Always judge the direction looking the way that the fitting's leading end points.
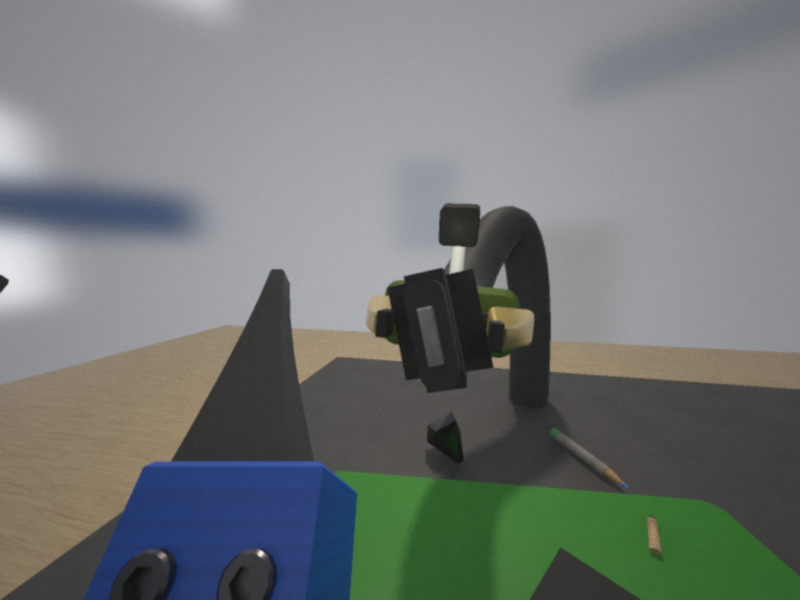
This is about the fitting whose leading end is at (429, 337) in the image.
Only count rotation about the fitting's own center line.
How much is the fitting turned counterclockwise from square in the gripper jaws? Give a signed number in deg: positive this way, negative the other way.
-17
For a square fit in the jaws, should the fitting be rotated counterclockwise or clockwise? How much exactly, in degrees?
Counterclockwise, 17°
